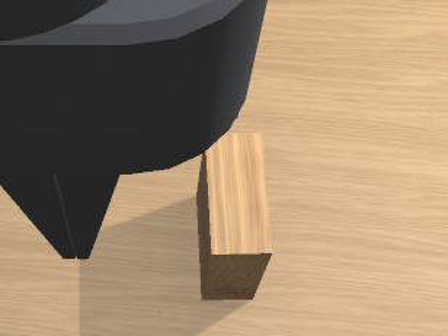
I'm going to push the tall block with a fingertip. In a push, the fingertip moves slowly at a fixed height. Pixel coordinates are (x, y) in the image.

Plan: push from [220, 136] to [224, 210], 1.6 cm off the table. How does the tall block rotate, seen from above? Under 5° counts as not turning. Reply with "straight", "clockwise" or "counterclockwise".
straight

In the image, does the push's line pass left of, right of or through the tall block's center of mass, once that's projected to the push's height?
Through it

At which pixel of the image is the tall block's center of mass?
[230, 221]
